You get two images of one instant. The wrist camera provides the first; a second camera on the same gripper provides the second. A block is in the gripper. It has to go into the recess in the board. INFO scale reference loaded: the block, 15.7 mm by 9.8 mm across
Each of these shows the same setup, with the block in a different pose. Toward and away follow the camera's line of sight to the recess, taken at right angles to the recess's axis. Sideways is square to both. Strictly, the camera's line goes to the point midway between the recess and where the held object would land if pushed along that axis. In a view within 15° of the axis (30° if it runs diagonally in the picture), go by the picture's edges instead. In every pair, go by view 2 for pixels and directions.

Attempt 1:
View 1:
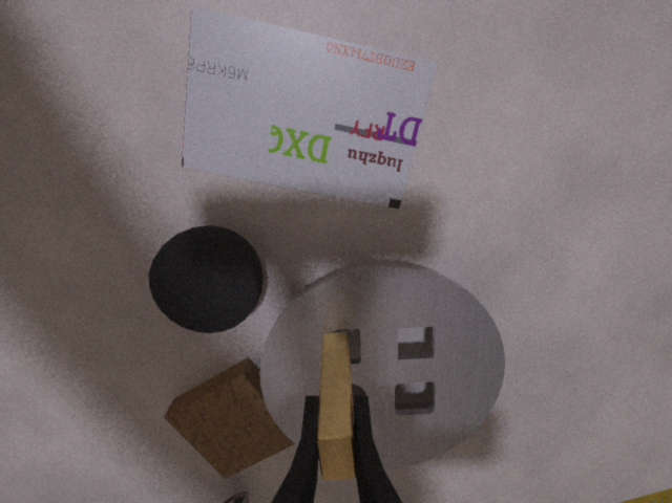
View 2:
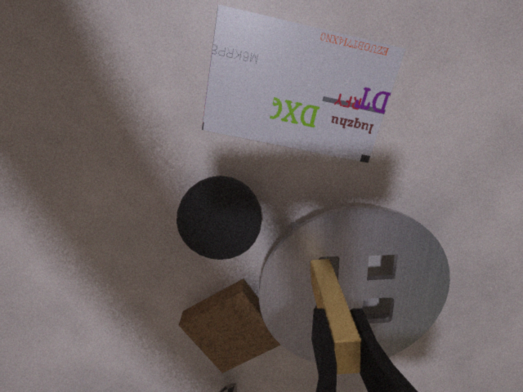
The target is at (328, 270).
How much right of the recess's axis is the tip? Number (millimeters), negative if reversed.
-4.2
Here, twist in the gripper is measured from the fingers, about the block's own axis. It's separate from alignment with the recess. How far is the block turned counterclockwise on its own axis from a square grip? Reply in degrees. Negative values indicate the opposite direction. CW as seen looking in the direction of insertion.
+6
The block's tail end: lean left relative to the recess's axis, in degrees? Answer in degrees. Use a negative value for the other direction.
+1
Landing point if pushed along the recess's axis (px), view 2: (320, 272)

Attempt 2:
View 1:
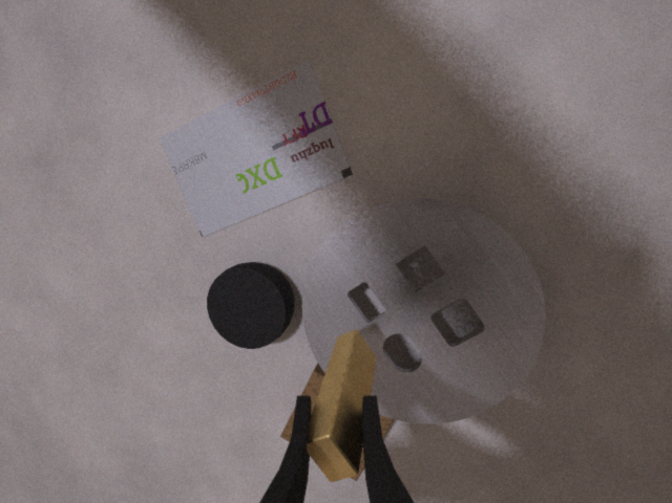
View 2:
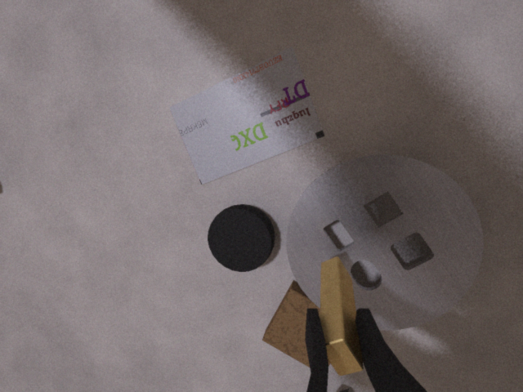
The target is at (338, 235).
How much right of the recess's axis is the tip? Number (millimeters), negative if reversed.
-1.7
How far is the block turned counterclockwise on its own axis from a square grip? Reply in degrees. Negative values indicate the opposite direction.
+33
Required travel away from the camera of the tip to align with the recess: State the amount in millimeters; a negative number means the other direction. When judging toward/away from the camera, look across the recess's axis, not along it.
-12.4
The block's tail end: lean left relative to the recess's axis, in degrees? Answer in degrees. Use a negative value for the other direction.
-1
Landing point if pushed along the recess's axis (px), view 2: (336, 256)

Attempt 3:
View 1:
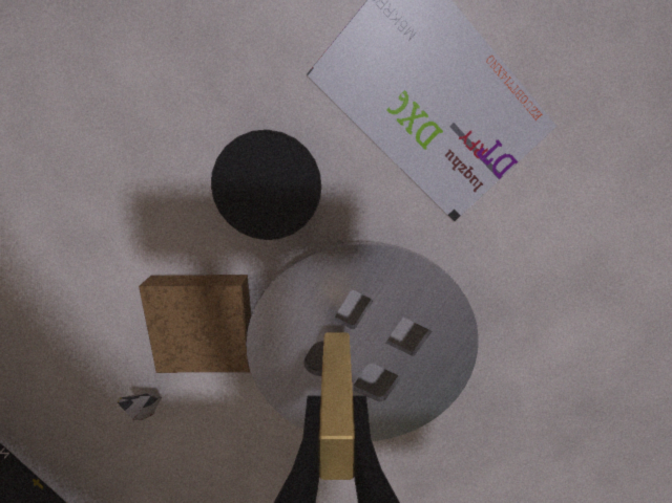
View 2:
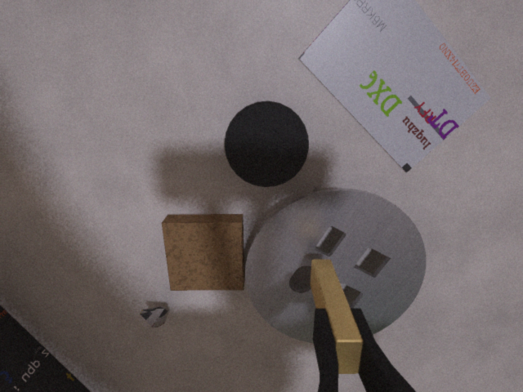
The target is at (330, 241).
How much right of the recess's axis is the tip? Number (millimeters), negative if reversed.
-10.3
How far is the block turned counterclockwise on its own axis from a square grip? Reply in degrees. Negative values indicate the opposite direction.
0
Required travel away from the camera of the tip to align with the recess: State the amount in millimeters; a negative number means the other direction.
-7.7
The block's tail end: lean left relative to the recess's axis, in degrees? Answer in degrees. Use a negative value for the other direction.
0
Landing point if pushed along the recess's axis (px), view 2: (316, 259)
